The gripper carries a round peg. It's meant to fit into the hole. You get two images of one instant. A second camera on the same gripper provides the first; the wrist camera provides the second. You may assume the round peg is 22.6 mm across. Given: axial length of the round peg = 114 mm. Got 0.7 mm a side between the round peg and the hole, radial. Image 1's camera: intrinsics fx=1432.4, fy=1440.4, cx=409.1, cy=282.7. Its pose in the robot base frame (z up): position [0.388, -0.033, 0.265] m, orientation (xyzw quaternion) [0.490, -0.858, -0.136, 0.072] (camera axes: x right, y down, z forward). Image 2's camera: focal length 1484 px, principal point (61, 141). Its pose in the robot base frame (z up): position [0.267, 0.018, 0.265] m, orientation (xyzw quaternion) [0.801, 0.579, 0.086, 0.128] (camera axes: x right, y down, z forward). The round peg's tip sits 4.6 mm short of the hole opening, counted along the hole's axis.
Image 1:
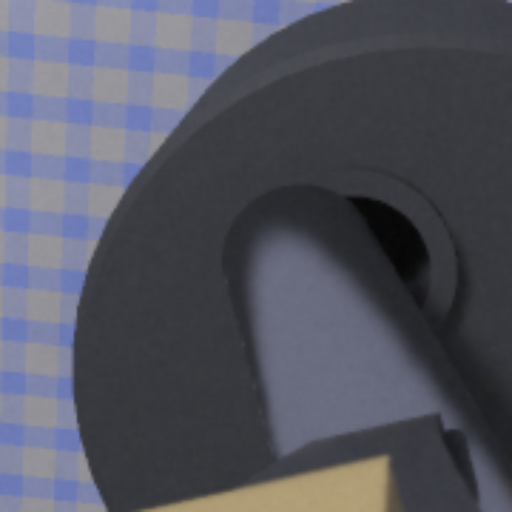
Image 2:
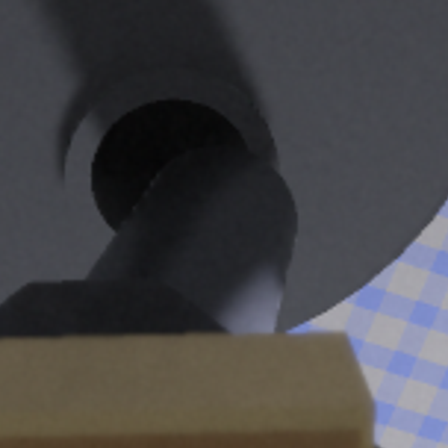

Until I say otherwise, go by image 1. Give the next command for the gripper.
Swing the round peg's back end 13° to the left, pivoting on its tip. Move the round peg 8.2 mm to the right and 1.8 mm away from the viewer. Then slide it straight in.
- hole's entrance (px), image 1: (352, 272)
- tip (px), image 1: (298, 258)
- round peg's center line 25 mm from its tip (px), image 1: (325, 321)
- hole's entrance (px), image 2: (171, 177)
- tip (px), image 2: (219, 221)
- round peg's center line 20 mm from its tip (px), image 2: (201, 260)
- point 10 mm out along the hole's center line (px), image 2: (176, 200)
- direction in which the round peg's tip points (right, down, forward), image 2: [0.22, -0.20, 0.96]
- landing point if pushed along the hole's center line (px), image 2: (216, 210)
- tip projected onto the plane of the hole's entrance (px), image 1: (301, 249)
